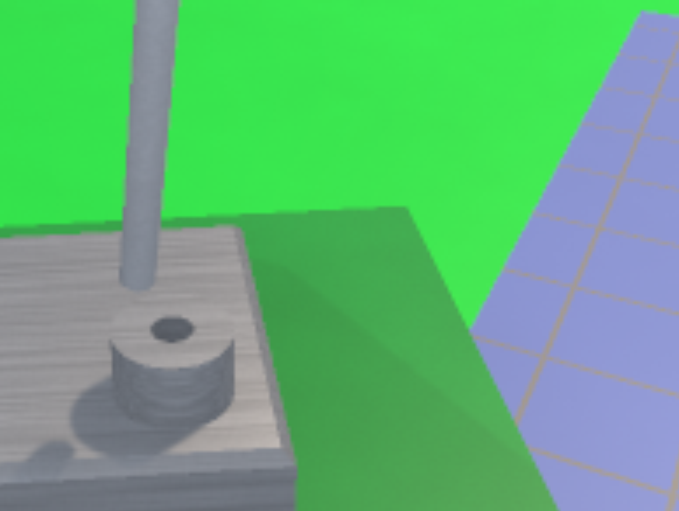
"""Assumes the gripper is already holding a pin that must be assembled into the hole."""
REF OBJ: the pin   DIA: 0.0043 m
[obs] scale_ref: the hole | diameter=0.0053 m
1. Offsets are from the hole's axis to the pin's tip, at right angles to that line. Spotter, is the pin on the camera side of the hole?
Yes

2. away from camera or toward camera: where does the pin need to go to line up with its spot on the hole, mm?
away from camera, 1.8 mm

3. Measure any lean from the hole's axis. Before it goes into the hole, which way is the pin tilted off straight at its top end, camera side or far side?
Camera side

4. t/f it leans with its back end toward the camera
true

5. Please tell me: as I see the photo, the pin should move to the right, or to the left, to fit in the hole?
To the right

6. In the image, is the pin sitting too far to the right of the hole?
No

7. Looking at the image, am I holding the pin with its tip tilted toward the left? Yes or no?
Yes

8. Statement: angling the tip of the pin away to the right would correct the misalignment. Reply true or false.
true

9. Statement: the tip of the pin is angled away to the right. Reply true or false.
false
